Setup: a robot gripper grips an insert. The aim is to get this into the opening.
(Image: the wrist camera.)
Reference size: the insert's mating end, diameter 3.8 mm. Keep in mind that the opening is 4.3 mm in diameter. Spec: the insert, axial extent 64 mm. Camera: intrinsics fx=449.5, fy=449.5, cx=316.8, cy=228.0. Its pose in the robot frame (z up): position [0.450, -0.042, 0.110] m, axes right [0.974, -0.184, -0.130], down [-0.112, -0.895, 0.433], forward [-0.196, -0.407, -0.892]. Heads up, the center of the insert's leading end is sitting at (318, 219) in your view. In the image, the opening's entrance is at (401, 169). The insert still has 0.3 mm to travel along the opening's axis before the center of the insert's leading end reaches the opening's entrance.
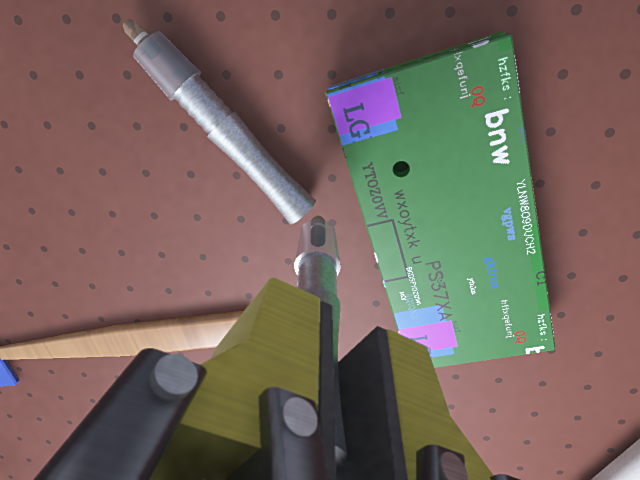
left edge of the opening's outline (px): (392, 168)
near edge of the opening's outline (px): (402, 160)
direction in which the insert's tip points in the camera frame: [0.01, -0.57, 0.82]
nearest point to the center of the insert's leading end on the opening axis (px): (401, 169)
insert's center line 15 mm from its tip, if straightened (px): (310, 245)
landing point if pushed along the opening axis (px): (318, 218)
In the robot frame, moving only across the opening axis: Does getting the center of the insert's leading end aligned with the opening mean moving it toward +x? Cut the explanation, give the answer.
yes
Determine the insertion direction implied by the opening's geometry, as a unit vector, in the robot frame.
[0.00, 0.00, -1.00]
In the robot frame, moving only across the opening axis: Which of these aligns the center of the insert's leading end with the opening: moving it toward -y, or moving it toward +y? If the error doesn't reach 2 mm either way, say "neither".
+y
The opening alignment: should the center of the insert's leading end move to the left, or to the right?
right
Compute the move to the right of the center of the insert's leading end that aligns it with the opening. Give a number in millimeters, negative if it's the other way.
19
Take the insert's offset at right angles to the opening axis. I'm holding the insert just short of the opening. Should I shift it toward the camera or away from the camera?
I should shift it toward the camera.
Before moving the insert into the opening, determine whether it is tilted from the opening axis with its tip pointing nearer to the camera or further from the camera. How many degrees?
nearer, 8.5°
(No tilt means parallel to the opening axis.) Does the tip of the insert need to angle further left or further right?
Further right
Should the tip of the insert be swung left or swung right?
It should be swung right.
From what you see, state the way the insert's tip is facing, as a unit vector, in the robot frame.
[-0.09, 0.18, -0.98]
